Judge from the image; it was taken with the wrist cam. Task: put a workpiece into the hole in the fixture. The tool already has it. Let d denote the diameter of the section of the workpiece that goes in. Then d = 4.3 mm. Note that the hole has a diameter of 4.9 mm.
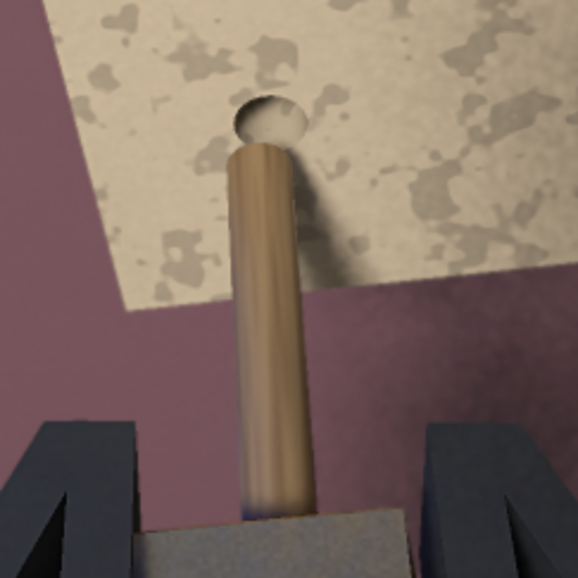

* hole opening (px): [270, 123]
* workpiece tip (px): [258, 162]
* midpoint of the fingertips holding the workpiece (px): [280, 488]
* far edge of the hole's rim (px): [271, 151]
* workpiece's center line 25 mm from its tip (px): [277, 480]
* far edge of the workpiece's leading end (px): [259, 185]
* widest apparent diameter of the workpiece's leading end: 65 px
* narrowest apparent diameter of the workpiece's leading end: 46 px
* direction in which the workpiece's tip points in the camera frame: [0.04, -0.59, 0.81]
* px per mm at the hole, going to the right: 15.3
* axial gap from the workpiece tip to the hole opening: 2.0 mm
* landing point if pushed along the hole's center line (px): [258, 141]
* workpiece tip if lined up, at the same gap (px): [271, 144]
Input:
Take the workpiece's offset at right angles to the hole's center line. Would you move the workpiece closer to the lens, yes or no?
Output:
Yes
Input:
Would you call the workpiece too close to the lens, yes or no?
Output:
No
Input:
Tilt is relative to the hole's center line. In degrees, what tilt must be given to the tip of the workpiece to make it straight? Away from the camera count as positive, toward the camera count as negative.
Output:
+3°
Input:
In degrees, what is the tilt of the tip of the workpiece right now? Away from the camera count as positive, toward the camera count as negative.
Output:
-3°
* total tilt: 3°
